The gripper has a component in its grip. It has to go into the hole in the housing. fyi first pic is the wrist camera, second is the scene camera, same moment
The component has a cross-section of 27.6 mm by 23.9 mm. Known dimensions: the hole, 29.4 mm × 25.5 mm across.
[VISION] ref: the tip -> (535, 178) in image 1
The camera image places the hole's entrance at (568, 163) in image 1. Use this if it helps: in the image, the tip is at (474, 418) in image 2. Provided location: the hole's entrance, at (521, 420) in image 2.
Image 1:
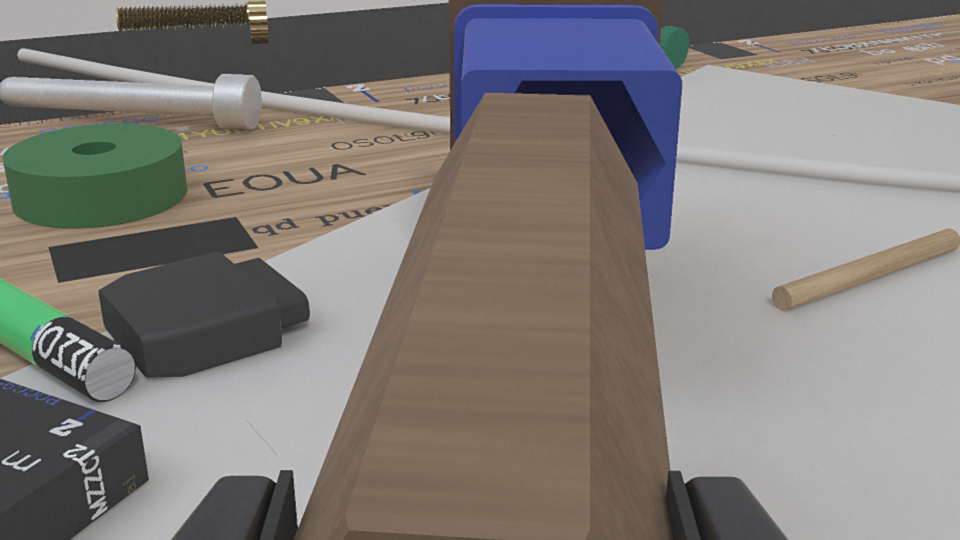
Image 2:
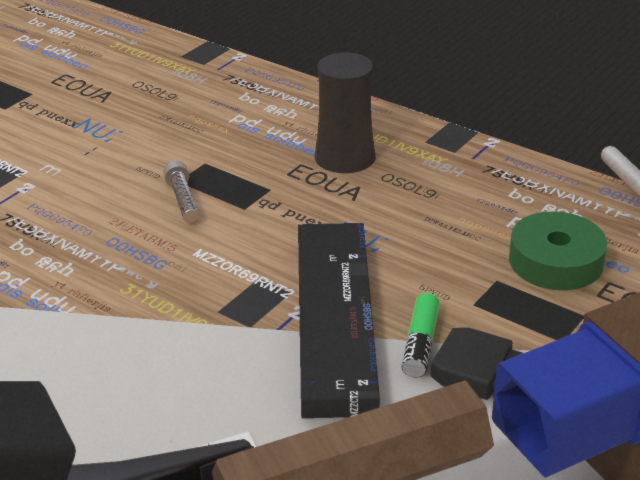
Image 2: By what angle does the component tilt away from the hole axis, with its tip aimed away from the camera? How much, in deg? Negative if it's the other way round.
-4
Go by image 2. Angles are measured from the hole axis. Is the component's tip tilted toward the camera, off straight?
Yes.
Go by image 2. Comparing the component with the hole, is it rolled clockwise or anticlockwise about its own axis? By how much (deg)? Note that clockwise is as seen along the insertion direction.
0°
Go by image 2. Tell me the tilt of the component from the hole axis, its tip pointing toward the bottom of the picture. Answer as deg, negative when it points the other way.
4
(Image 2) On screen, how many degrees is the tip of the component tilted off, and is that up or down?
4°, down
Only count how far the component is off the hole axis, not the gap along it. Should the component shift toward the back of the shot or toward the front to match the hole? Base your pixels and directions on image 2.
Toward the front
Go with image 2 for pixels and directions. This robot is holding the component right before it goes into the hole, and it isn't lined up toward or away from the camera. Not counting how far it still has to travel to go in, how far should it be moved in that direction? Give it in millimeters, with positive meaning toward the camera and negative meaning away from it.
+1.1 mm
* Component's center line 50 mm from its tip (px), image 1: (510, 361)
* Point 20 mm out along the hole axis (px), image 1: (580, 211)
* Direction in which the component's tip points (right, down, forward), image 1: [0.09, -0.42, 0.90]
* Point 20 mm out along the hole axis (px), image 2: (473, 440)
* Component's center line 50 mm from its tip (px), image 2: (339, 463)
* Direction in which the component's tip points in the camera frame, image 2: [0.92, -0.25, 0.30]
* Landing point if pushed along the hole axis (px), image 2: (512, 402)
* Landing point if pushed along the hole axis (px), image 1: (530, 142)
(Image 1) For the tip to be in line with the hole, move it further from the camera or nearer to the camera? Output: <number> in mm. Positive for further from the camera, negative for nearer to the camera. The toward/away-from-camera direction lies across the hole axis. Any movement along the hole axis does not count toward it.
4.3
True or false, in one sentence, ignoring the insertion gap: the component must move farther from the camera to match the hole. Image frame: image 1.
True, it must move farther from the camera.
